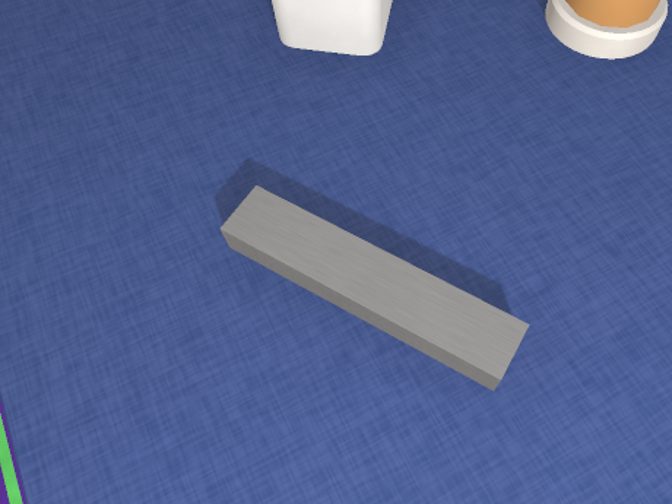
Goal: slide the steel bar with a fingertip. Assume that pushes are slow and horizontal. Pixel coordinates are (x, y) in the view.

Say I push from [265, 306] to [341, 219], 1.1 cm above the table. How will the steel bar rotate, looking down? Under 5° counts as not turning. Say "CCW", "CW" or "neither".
CW
